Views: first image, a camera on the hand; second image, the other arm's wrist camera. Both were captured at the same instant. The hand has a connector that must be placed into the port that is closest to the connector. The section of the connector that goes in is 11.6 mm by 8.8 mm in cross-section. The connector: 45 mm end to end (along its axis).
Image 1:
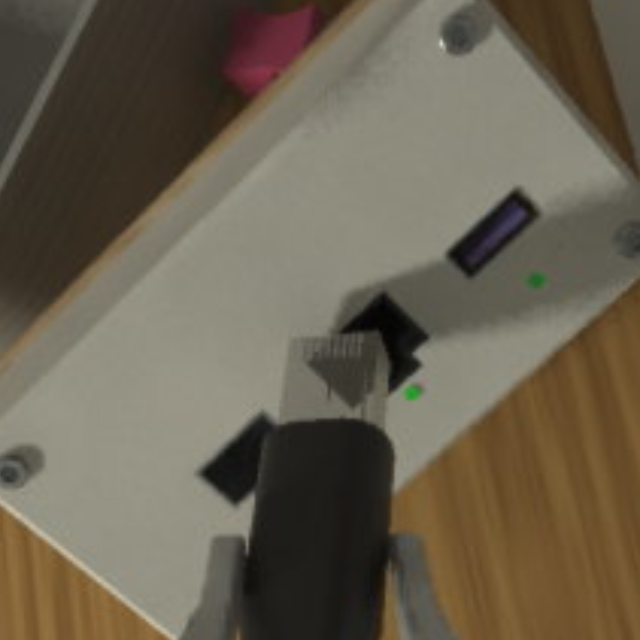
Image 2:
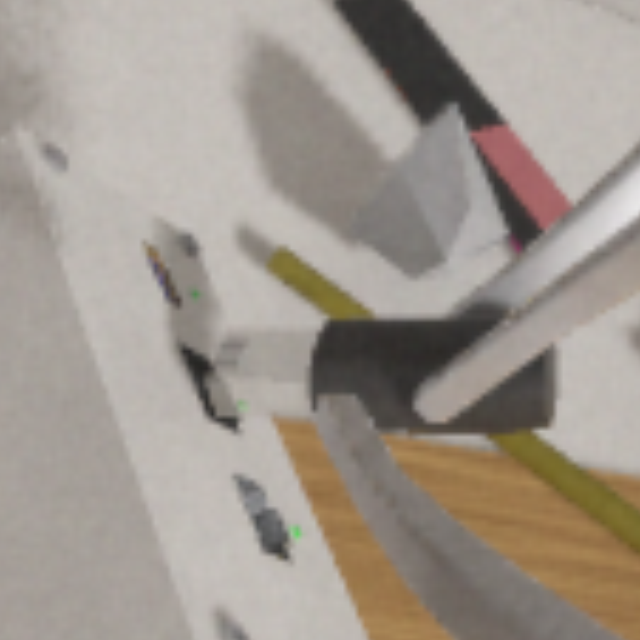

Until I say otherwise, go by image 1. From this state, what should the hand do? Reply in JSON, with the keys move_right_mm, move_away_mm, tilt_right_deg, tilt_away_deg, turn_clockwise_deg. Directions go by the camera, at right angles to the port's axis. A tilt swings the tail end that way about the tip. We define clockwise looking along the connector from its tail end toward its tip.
{"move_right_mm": 3.3, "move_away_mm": 3.1, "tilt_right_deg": 20, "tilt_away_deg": -28, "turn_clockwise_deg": -29}
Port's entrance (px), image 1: x=367, y=350
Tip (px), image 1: x=340, y=349
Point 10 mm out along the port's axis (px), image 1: x=378, y=377
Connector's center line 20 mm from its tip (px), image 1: x=325, y=481
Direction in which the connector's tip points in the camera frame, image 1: [0.09, -0.81, 0.57]
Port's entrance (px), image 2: x=208, y=388
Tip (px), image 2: x=220, y=372
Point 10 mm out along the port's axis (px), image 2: x=262, y=350
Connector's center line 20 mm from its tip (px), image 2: x=360, y=374
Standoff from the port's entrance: 4.4 mm
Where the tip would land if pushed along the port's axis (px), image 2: x=196, y=389
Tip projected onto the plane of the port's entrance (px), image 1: x=336, y=338

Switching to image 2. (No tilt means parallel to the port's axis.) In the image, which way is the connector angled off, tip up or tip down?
Tip up
